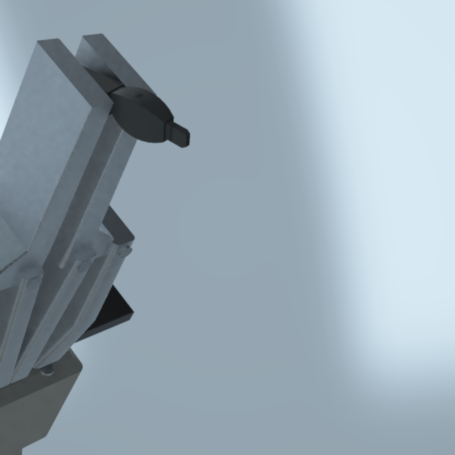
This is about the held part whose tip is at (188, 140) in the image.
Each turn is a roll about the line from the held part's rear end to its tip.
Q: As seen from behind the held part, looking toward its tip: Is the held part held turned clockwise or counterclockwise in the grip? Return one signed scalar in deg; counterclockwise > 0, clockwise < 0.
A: -12

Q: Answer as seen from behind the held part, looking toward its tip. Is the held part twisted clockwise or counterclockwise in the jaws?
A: Clockwise
